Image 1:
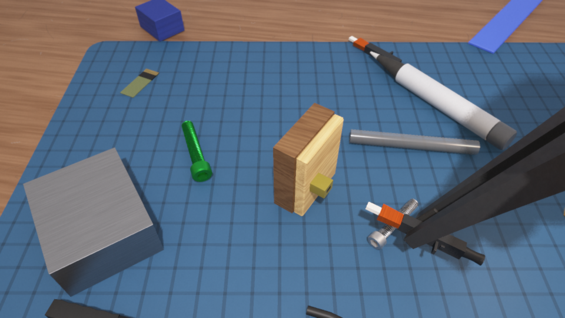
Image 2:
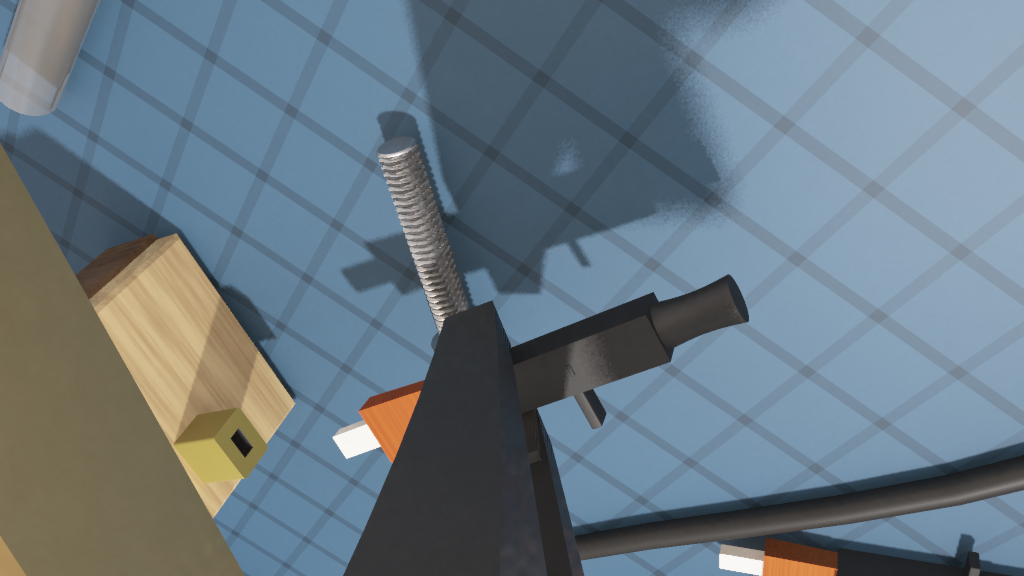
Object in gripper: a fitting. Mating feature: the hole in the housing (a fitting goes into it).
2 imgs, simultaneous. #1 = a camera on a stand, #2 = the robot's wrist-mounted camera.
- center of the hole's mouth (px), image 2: [242, 442]
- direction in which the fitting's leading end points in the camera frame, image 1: [-0.89, -0.42, 0.20]
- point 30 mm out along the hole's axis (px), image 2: [391, 420]
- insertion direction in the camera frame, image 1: [-0.83, -0.42, 0.36]
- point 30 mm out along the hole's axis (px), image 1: [379, 215]
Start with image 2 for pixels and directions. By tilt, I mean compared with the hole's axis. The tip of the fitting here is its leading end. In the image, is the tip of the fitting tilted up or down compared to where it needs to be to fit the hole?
down
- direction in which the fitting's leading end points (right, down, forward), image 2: [-0.83, 0.36, 0.44]
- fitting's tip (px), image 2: [342, 444]
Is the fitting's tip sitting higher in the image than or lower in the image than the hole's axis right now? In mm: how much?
2.3 mm lower
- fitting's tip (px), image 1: [367, 205]
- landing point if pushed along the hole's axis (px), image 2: [231, 459]
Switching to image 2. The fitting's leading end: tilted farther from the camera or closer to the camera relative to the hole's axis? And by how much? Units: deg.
1 deg closer
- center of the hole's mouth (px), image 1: [328, 189]
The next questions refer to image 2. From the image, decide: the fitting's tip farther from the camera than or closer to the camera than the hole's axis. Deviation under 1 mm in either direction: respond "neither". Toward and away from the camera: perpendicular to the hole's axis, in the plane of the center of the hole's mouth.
closer
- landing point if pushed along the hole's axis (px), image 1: [328, 185]
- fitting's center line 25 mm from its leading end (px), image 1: [413, 227]
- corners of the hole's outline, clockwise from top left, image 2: [238, 428], [252, 446], [245, 457], [231, 438]
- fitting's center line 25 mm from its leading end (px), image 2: [484, 391]
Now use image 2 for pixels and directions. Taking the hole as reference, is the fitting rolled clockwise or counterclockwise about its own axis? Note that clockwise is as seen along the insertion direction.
clockwise
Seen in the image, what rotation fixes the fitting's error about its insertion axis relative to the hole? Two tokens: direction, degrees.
anticlockwise 10
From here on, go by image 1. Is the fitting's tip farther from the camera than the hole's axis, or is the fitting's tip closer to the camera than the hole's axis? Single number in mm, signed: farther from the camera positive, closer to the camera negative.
-2.9
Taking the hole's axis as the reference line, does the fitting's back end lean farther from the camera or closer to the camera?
farther
